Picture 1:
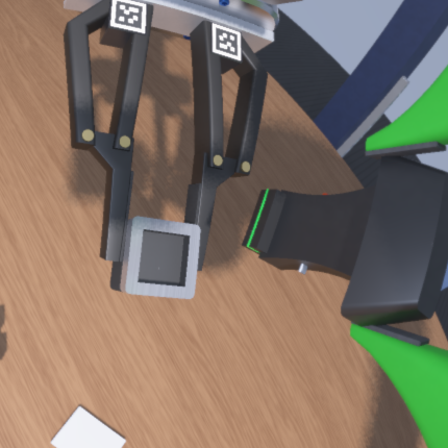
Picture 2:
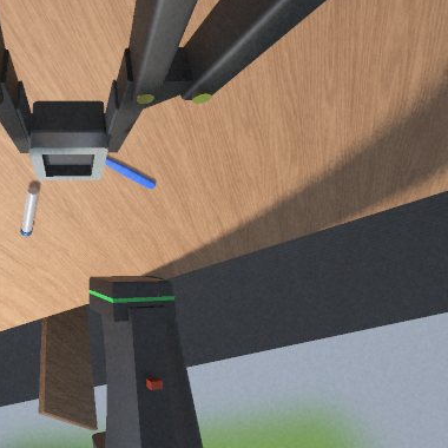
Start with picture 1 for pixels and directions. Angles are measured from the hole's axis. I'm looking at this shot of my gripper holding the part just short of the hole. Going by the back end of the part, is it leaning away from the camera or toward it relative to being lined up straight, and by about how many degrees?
Toward the camera, 2°

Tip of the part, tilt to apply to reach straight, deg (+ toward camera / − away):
2°

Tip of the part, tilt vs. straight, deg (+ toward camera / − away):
-2°

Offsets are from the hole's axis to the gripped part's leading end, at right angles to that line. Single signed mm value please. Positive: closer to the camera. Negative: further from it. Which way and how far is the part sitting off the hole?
-19.5

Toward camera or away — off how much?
19.5 mm away from the camera.

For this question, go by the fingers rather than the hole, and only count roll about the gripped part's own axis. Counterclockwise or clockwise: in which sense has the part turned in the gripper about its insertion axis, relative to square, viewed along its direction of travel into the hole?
Clockwise

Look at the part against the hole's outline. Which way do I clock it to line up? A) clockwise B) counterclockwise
B

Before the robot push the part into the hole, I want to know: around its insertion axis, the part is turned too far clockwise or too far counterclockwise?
Too far clockwise

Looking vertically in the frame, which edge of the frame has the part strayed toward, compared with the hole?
The top edge

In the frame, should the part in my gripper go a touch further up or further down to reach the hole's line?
down

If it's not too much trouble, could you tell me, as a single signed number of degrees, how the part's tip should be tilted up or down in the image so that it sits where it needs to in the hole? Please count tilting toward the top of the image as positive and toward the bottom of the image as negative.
-8°

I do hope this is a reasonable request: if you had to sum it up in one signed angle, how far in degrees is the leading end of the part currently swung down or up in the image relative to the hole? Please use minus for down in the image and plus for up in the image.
+8°
